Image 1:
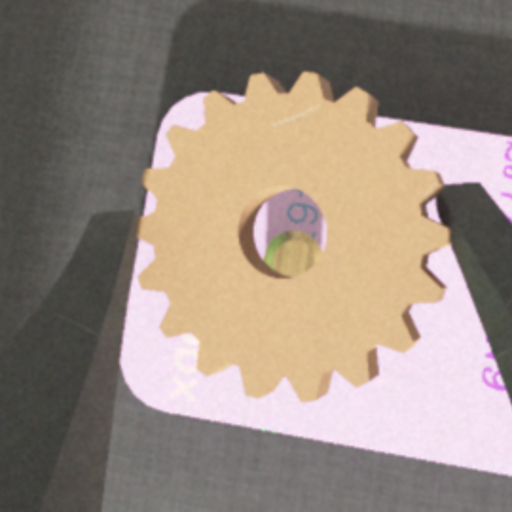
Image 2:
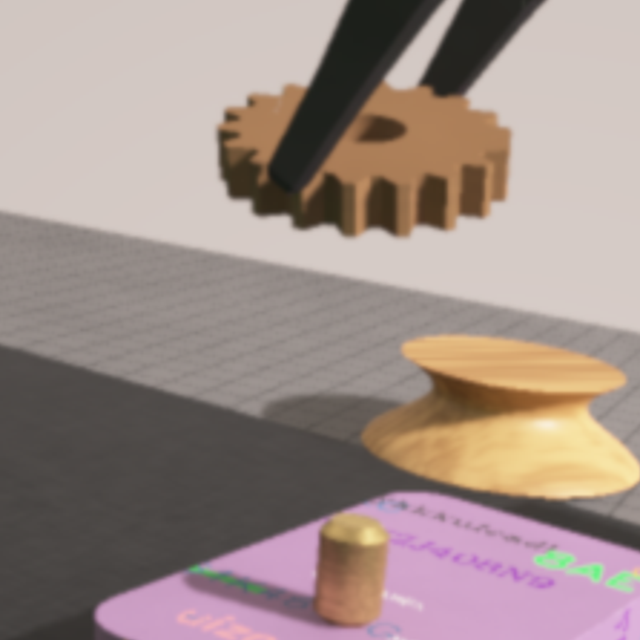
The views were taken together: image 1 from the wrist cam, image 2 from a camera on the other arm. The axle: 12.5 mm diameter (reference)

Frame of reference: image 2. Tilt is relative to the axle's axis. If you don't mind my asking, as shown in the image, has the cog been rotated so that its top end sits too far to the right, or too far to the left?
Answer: Its top end sits 4.6° too far to the left.
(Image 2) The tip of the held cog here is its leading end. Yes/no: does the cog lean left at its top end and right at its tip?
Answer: yes
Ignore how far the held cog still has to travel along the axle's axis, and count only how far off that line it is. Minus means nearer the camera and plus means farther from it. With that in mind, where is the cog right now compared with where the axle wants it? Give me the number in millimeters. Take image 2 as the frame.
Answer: +0.7 mm
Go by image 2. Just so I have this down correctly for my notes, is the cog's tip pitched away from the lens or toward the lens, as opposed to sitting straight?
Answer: Away
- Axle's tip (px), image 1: (294, 261)
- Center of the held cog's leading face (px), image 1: (295, 232)
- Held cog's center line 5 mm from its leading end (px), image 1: (287, 232)
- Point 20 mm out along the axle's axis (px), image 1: (296, 260)
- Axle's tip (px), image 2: (355, 521)
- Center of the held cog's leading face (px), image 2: (365, 179)
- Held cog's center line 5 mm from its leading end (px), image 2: (365, 147)
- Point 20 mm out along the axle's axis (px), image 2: (366, 408)
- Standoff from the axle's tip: 56.4 mm
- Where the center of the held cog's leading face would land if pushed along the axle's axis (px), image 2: (334, 517)
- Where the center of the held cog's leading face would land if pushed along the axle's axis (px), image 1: (290, 242)
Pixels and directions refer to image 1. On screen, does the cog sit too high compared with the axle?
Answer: Yes
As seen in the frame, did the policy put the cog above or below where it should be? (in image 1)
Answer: Above
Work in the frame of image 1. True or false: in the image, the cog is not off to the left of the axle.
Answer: False
